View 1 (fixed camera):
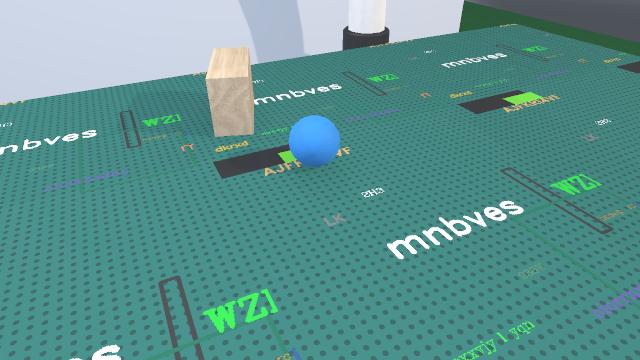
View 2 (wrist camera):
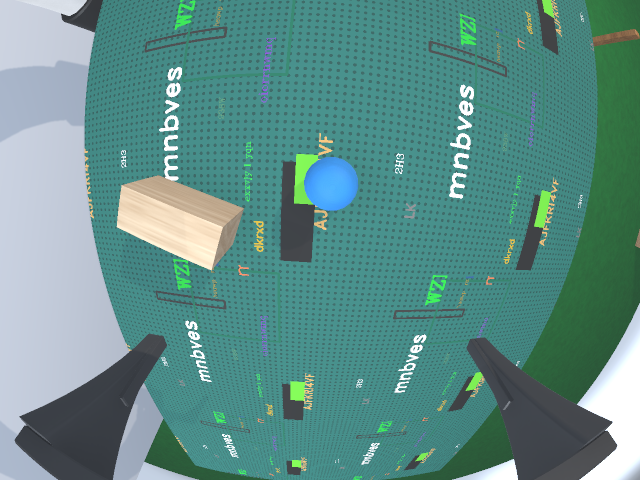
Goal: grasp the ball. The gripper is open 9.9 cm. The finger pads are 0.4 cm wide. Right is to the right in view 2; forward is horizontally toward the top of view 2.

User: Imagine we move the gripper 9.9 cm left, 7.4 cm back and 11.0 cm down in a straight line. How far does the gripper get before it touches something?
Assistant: All the way
